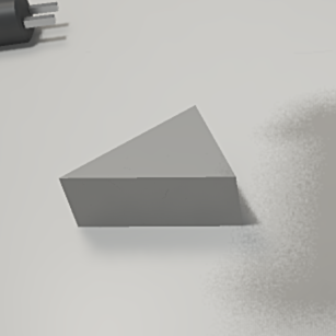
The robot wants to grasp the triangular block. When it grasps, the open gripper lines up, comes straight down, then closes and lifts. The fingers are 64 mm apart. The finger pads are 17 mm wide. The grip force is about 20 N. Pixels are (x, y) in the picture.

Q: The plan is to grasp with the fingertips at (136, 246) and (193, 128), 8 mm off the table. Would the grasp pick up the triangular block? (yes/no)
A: yes
